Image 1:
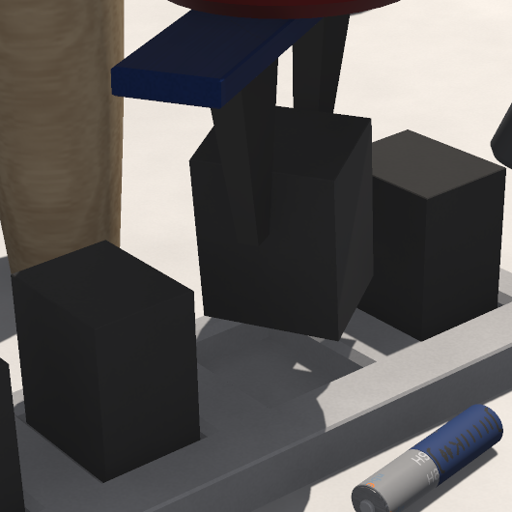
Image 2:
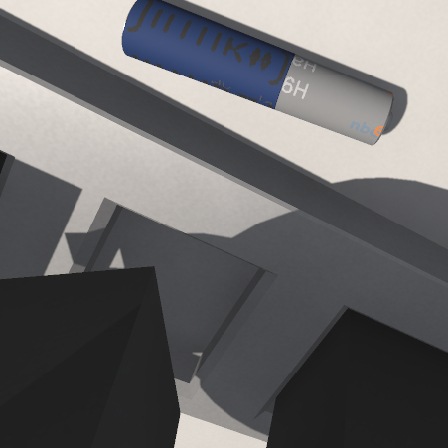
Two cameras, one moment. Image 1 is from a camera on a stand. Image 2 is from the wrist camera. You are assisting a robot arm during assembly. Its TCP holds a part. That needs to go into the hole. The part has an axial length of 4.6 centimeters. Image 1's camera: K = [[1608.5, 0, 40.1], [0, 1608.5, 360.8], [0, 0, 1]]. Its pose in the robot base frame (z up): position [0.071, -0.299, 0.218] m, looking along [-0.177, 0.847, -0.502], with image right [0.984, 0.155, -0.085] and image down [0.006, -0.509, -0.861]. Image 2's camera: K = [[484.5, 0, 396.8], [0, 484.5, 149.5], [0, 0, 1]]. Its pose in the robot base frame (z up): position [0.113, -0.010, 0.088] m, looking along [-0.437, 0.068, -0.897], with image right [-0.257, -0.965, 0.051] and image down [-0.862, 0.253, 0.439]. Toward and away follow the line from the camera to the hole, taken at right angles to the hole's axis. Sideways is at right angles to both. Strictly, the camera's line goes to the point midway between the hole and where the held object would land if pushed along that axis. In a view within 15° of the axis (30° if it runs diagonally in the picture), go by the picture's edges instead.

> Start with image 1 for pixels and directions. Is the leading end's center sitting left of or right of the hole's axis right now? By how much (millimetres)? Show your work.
Leading end at (289, 296), hole at (269, 352)
Gap along the axis ≈ 13.5 mm
Pushed straight in, it lands at (289, 343)
Its miss has a component of 20.2 px right
Scale that way ≈ 4.03 px/mm
Offset = 20.2 / 4.03 = 5.0 mm
=> right, 5.0 mm
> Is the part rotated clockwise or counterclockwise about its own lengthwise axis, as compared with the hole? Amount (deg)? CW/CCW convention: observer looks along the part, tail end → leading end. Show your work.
Across its leading end, its midline runs from (224, 284) to (356, 308)
Matched to the hole, that would run from (244, 266) to (335, 328)
So it's rolled about 30° counterclockwise
=> counterclockwise, 30°
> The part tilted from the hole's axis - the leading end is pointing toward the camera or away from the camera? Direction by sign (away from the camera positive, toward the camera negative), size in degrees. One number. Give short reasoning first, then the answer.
Leading end at (289, 296)
30 mm back along its center line: (283, 196)
If it were straight, that would be at (288, 185)
The difference has a component of 9.0 px toward the camera
At about 1.77 px/mm, that's 9.0 / 1.77 = 5.1 mm
Its tail end leans asin(5.1 / 30) = 10° that way, so its leading end points away from the camera
=> 10
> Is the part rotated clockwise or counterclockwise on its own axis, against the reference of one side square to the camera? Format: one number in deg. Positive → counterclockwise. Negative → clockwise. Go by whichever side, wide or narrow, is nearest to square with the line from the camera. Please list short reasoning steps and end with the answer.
Across its leading end, its midline runs from (224, 284) to (356, 308)
Square to the camera, that would run from (219, 300) to (359, 292)
So it's rolled about 22° clockwise
=> -22
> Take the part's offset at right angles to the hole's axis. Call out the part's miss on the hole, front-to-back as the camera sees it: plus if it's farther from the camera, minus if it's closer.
+4.1 mm
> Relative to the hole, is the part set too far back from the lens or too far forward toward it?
Too far back from the lens, 4.1 mm.
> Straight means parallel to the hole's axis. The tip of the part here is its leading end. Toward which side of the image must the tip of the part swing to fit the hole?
Left
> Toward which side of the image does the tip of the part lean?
Right
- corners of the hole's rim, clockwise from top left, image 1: (177, 343), (267, 306), (365, 361), (271, 402)
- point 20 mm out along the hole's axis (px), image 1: (268, 281)
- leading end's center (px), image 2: (83, 355)
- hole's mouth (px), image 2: (153, 310)
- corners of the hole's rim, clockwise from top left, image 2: (111, 210), (264, 278), (186, 391), (47, 342)
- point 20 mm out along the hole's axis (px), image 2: (103, 402)
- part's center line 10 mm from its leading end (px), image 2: (60, 407)
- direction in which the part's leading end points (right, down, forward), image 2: [-0.22, -0.41, 0.88]
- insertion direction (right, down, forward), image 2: [-0.05, -0.44, 0.90]
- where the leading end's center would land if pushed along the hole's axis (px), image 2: (120, 298)
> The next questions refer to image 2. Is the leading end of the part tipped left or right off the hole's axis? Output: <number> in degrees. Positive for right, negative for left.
-8
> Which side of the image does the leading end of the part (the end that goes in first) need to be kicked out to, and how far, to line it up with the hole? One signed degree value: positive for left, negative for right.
-8°
